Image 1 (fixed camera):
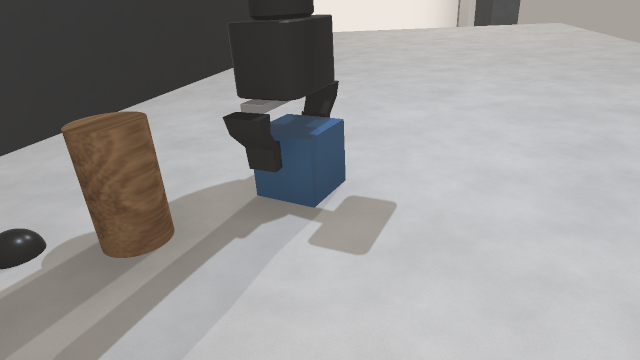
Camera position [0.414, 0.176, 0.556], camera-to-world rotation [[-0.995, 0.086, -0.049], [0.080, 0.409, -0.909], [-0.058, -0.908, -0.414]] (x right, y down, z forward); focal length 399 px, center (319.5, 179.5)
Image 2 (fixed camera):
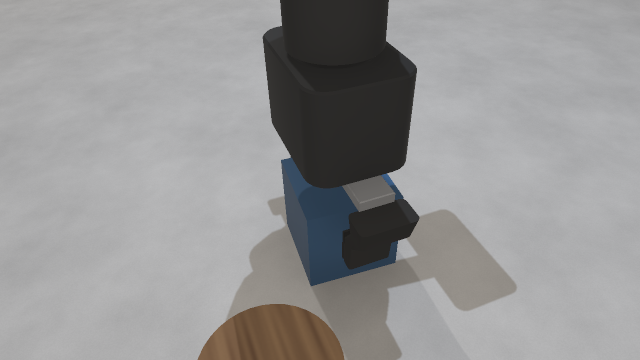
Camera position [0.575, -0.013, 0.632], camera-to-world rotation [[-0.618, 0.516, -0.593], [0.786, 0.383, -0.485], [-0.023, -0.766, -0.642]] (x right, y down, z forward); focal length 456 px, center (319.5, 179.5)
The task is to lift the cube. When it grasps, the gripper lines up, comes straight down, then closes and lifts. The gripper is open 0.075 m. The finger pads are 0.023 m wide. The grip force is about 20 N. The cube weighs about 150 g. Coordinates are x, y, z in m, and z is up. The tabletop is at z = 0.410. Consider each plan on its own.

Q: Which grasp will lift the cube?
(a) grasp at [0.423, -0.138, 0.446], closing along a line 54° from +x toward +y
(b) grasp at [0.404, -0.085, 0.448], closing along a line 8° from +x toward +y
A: (a)
